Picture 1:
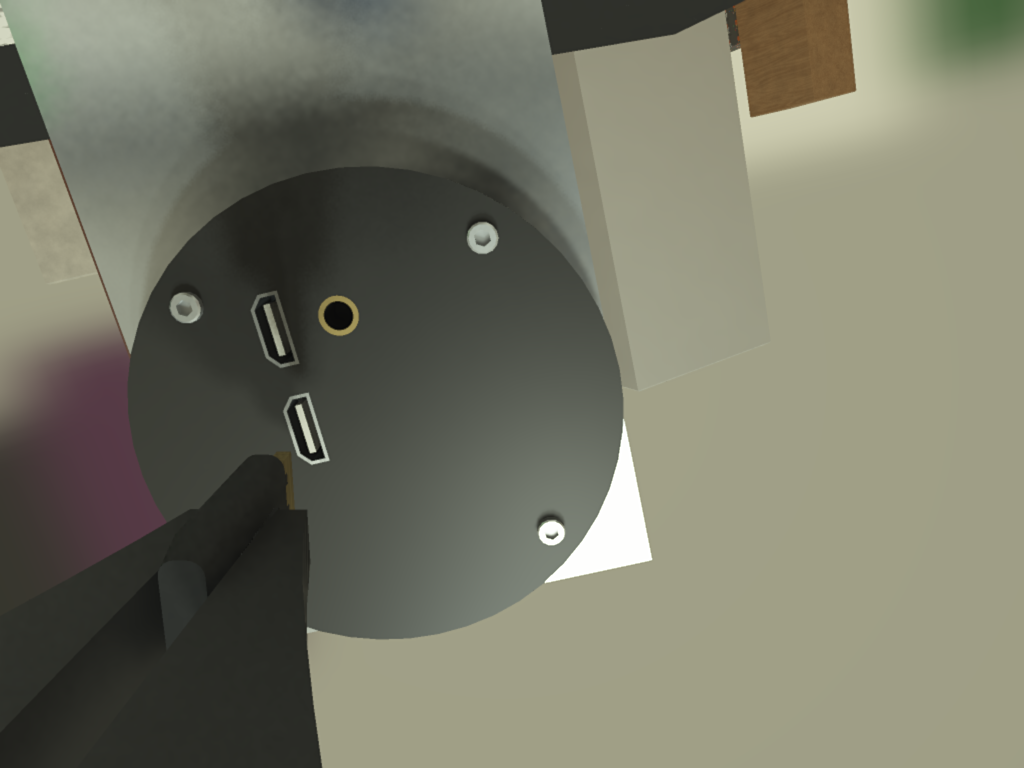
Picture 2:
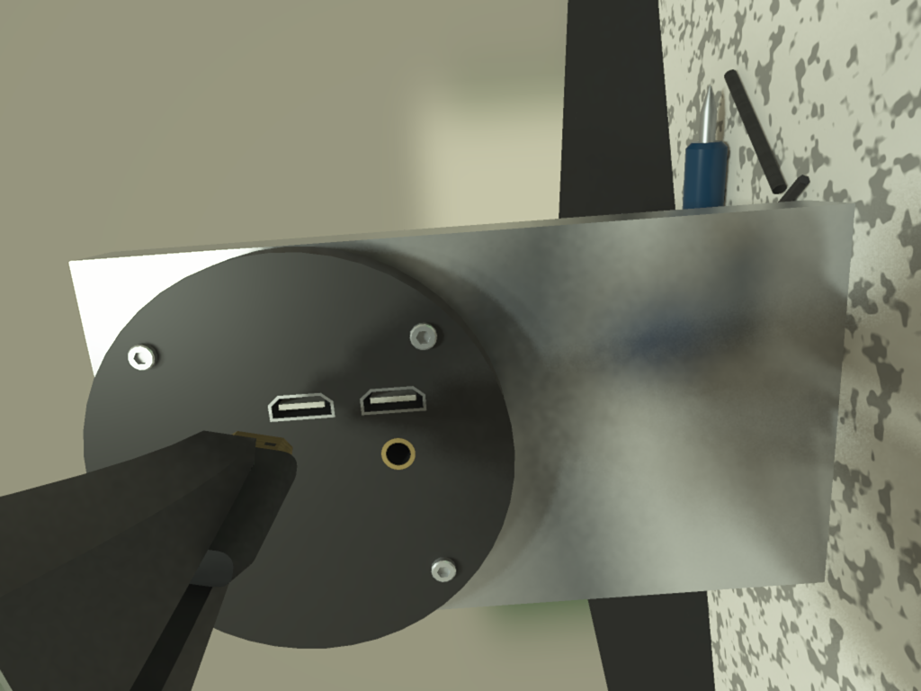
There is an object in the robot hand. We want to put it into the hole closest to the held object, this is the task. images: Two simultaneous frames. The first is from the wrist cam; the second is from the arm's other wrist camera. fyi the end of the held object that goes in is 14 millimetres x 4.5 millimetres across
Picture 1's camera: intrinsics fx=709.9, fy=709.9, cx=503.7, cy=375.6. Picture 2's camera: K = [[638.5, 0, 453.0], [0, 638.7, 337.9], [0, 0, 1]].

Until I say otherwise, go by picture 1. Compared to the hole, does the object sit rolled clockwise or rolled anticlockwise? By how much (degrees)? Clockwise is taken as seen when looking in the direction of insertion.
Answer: 14° clockwise

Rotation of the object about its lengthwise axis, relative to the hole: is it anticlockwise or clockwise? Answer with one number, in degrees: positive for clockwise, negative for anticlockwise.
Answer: 14

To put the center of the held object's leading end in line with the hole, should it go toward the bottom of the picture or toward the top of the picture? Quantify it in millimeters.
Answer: 3.9 mm up

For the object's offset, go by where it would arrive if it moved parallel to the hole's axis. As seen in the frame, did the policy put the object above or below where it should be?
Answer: Below

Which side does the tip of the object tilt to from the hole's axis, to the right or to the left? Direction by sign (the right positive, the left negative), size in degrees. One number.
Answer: 0

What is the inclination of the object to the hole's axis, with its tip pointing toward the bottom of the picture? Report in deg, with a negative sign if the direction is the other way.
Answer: 0
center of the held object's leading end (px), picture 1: [281, 485]
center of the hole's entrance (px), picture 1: [304, 430]
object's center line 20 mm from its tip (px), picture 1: [246, 534]
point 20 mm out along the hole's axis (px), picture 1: [277, 463]
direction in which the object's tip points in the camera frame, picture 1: [-0.01, -0.25, 0.97]
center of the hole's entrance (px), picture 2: [300, 406]
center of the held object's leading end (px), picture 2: [260, 443]
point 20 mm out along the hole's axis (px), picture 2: [280, 439]
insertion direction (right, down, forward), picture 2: [-0.01, -0.25, 0.97]
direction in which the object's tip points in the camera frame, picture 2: [-0.01, -0.25, 0.97]
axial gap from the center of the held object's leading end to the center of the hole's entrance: 21.4 mm
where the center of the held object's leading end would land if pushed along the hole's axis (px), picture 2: [284, 408]
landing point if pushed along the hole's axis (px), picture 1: [310, 447]

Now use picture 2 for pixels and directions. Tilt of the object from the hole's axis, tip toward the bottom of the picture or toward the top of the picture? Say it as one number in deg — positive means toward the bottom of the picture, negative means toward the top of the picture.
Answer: 0
